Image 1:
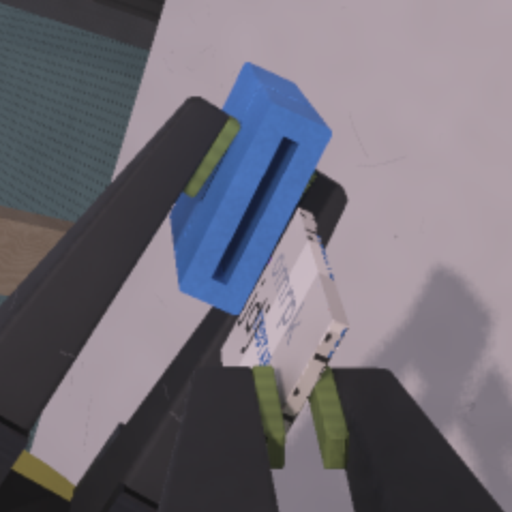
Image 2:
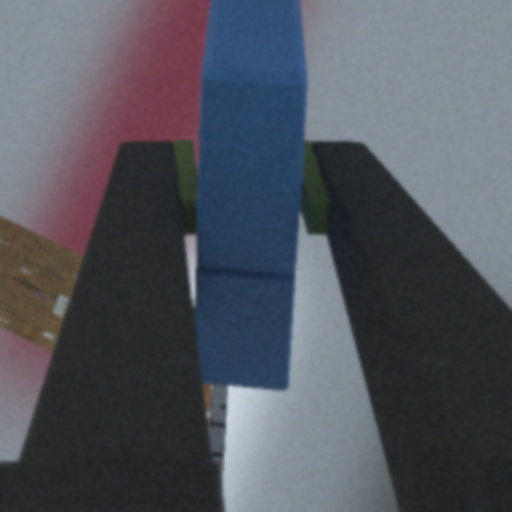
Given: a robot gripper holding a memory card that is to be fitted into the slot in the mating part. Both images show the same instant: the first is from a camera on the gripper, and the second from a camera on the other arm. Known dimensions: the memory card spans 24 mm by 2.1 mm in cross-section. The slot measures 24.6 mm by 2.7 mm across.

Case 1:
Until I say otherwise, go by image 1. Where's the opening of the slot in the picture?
(254, 212)
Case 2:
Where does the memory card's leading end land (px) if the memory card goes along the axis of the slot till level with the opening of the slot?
(253, 247)
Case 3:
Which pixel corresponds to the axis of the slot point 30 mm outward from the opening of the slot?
(281, 284)
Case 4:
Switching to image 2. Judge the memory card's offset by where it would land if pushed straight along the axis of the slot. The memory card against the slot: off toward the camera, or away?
toward the camera
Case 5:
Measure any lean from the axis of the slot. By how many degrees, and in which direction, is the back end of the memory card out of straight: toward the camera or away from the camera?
5°, toward the camera
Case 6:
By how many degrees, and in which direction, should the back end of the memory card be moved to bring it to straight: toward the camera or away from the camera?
5°, away from the camera
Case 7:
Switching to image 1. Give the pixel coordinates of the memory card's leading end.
(265, 282)
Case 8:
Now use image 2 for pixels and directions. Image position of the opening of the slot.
(242, 291)
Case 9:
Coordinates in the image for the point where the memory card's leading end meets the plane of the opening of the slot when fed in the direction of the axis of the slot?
(221, 317)
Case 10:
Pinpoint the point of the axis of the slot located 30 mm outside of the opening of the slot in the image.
(234, 485)
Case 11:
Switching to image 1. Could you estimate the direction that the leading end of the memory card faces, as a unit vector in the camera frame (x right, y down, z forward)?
[0.01, -0.32, 0.95]
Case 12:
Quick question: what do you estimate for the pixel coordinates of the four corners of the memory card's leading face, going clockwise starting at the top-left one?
(298, 207), (312, 213), (234, 355), (220, 349)
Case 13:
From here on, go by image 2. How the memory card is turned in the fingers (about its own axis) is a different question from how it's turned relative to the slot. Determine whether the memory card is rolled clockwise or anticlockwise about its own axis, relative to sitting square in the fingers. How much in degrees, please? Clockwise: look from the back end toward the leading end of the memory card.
25° clockwise
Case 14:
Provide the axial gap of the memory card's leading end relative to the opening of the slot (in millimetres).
14.8
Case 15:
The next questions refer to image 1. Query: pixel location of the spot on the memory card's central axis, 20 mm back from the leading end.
(280, 356)
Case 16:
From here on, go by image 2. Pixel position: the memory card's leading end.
(218, 419)
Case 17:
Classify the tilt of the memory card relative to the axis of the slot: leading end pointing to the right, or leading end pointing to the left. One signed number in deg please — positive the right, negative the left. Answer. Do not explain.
1
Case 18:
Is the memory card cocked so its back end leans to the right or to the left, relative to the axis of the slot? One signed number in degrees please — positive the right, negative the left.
-1
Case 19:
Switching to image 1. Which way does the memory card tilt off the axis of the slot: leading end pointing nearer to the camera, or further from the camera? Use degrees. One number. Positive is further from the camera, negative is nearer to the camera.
-4
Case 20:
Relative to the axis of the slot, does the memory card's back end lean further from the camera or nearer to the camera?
further
